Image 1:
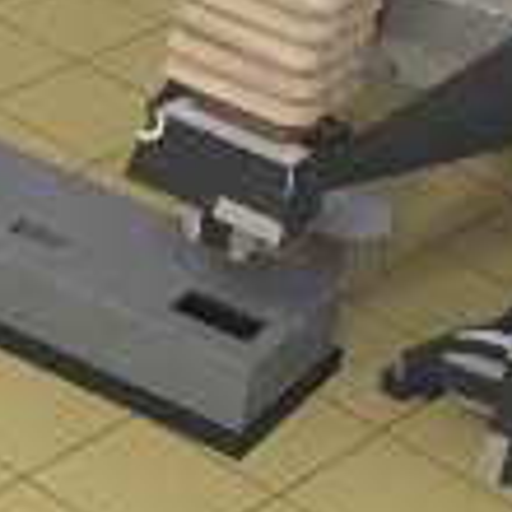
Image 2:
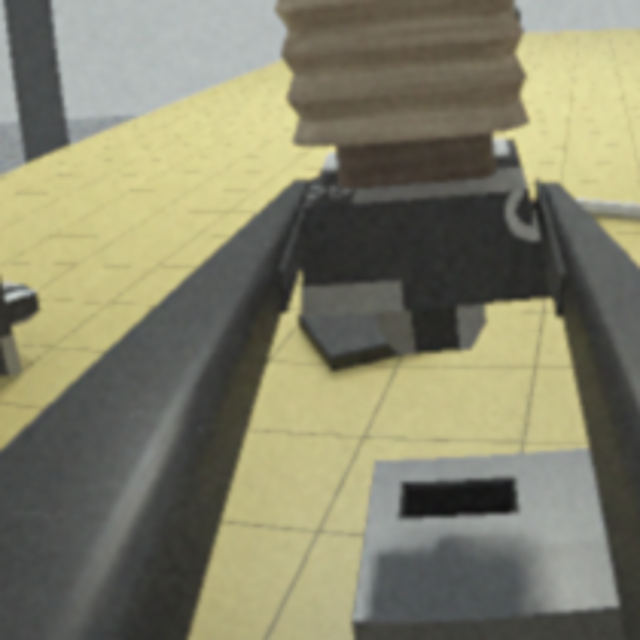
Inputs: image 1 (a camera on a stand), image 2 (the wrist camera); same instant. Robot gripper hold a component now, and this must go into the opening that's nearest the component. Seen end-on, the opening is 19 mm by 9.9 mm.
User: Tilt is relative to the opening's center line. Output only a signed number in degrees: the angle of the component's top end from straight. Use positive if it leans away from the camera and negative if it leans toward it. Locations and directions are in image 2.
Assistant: -3
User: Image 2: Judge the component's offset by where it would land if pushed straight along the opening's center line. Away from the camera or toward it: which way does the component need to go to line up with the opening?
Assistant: toward
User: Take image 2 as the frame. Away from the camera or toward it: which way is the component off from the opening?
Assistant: away
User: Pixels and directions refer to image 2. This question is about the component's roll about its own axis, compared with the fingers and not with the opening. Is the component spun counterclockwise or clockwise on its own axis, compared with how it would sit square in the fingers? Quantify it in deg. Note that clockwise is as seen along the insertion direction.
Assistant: 0°
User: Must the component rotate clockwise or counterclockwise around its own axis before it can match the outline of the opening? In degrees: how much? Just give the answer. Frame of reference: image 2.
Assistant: 0°
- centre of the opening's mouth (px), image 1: (219, 315)
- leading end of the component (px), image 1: (222, 245)
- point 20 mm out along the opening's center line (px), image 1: (234, 240)
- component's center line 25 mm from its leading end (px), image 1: (245, 145)
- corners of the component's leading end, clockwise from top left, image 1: (190, 239), (204, 229), (253, 251), (240, 261)
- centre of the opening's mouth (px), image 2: (458, 497)
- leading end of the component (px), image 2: (435, 344)
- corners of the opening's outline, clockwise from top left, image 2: (405, 484), (510, 479), (514, 510), (403, 516)
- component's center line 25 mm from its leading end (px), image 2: (422, 211)
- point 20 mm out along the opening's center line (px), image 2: (451, 400)
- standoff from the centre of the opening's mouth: 25.0 mm
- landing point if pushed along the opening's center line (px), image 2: (444, 463)
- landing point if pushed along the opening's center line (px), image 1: (204, 340)
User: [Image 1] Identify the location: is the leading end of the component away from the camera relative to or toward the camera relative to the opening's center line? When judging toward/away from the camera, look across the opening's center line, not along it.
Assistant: toward
